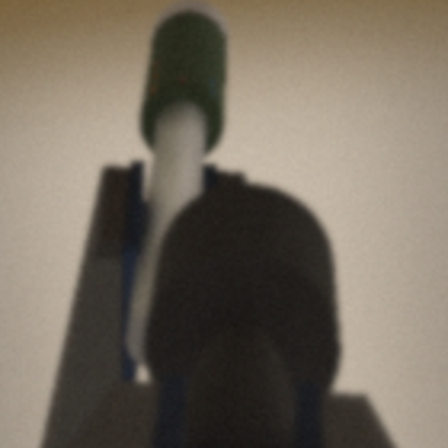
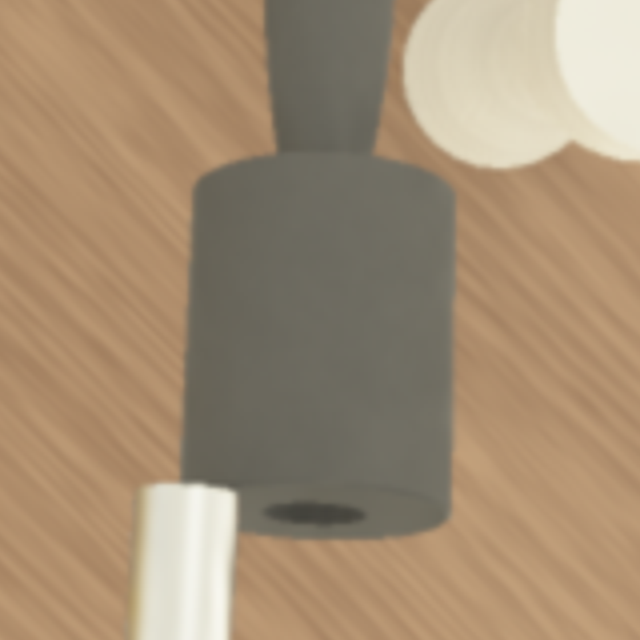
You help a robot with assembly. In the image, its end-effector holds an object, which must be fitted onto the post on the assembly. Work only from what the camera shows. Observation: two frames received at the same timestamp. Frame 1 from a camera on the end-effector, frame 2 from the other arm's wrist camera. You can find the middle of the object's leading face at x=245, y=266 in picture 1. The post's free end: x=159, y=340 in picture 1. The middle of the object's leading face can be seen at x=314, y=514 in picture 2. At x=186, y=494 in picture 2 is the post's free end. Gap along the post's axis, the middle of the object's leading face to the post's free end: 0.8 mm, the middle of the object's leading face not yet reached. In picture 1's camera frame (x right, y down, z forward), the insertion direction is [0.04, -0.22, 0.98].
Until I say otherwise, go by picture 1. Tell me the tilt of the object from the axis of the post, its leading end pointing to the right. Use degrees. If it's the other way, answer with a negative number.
+1
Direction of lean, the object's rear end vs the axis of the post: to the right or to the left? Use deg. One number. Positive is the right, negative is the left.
-1
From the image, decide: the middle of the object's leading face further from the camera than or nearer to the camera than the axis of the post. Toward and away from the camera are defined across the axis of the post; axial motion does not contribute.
Nearer
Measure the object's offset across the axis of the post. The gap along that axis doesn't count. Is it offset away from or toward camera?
Toward
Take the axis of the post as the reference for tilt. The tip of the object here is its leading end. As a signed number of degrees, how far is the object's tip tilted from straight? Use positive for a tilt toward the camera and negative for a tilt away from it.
-2°
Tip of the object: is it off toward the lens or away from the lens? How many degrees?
Away from the lens, 2°
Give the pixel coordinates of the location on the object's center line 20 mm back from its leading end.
x=242, y=344
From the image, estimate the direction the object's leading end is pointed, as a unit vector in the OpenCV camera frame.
[0.05, -0.17, 0.98]
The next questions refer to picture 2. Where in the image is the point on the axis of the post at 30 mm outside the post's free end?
x=215, y=21
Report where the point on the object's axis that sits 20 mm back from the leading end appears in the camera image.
x=323, y=211
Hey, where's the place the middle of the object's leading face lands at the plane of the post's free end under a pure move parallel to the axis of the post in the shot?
x=313, y=525
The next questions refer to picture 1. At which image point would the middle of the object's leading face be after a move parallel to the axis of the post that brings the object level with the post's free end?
x=245, y=263
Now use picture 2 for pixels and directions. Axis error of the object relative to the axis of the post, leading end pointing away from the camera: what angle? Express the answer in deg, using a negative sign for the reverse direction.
-2
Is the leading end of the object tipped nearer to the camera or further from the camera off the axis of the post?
Nearer
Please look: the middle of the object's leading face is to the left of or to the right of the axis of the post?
Right
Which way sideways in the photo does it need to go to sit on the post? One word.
left
